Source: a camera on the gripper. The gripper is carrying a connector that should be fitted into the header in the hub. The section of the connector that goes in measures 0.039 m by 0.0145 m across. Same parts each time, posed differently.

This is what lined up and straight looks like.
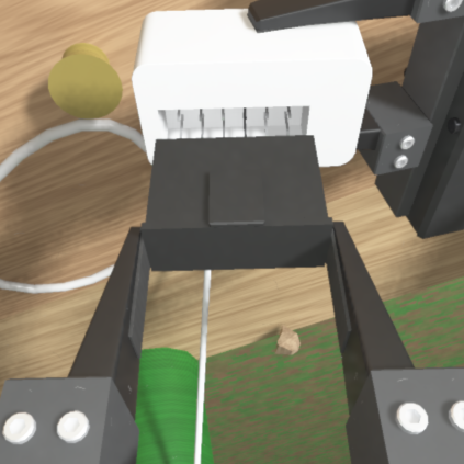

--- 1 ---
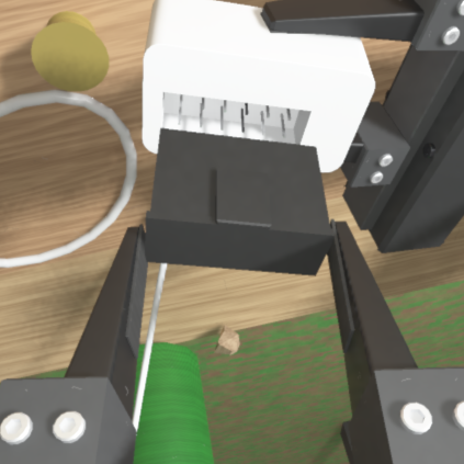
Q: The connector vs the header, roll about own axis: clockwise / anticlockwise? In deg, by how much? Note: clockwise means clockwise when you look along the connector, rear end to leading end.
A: 0°
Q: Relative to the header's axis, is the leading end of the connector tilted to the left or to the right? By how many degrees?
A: 0°
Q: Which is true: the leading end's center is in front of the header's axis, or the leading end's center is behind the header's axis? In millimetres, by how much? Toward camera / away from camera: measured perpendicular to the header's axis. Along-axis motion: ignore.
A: 0.0 mm
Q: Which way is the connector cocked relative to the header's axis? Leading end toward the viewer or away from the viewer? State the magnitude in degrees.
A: 0°
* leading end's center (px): (235, 159)
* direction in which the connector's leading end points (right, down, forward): [-0.02, -0.80, 0.60]

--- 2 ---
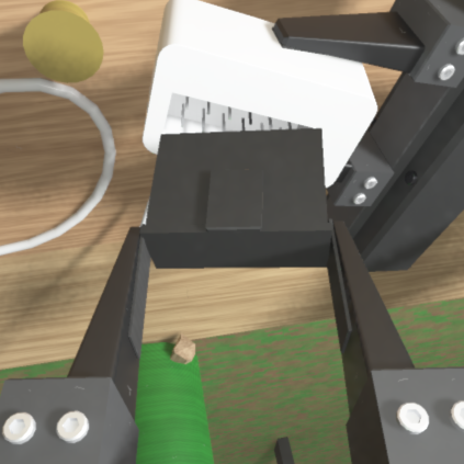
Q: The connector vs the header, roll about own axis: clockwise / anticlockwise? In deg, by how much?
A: 22° anticlockwise
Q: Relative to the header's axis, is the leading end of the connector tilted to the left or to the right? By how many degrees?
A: 4° right
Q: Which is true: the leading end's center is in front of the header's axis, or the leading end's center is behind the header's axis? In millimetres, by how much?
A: 4.5 mm in front
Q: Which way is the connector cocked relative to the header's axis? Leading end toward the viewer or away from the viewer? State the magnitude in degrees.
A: 7° toward
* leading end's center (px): (242, 151)
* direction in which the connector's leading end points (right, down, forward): [0.05, -0.86, 0.50]

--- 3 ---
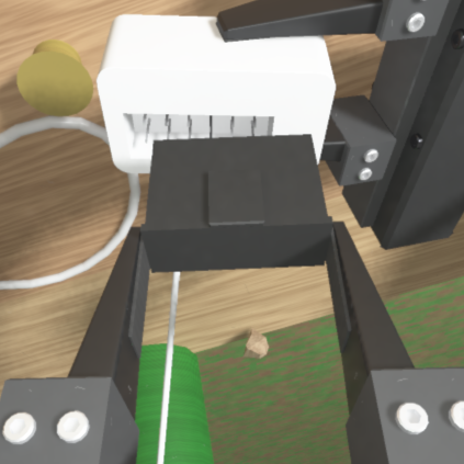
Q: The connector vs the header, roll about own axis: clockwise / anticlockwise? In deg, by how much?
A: 3° anticlockwise
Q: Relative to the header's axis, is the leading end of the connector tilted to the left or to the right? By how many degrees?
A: 1° left
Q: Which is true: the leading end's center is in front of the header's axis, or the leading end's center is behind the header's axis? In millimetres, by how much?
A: 2.0 mm in front
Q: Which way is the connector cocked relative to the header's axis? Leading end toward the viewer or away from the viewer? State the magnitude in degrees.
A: 0°
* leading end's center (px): (233, 158)
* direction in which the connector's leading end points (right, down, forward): [-0.04, -0.80, 0.59]

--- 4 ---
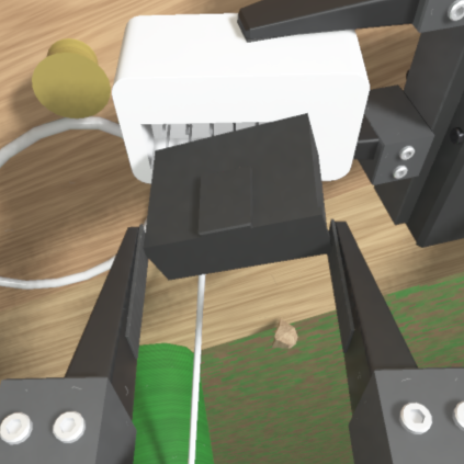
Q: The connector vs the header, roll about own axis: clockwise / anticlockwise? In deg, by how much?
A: 17° anticlockwise
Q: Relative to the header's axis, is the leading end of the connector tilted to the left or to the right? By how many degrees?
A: 1° right
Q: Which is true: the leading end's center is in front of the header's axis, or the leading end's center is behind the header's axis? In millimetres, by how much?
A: 0.1 mm in front
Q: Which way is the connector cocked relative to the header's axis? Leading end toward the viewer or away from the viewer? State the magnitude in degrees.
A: 3° toward
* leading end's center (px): (237, 151)
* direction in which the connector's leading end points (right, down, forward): [0.00, -0.86, 0.51]

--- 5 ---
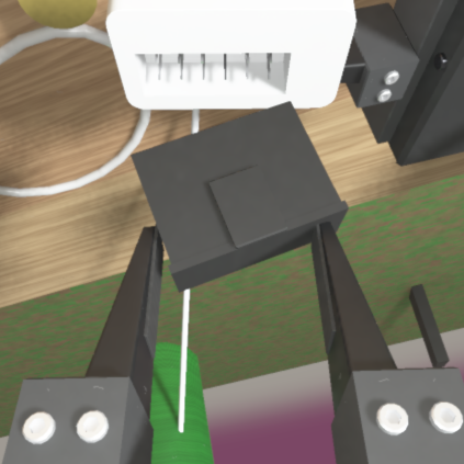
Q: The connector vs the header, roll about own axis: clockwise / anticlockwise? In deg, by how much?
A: 1° anticlockwise
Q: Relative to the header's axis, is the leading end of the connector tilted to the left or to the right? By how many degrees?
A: 21° left
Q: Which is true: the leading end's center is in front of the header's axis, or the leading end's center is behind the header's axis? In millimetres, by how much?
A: 3.2 mm in front
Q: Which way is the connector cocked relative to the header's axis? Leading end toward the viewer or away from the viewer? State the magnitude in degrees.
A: 3° toward
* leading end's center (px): (213, 143)
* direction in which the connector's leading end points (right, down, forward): [-0.37, -0.89, 0.28]

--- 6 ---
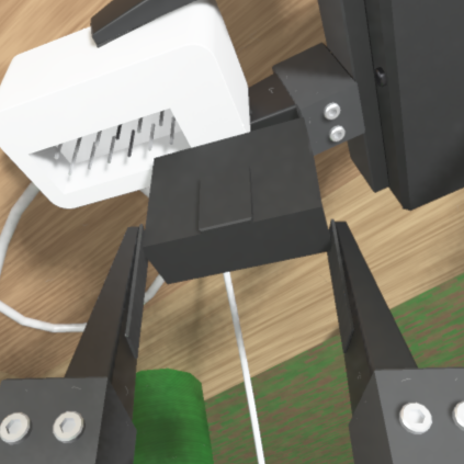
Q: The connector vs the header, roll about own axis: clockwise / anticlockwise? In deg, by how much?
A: 2° clockwise
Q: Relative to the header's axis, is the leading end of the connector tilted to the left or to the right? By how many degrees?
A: 0°
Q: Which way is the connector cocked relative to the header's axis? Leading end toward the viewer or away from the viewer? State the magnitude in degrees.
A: 0°
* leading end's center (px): (234, 158)
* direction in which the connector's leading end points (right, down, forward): [-0.02, -0.80, 0.60]
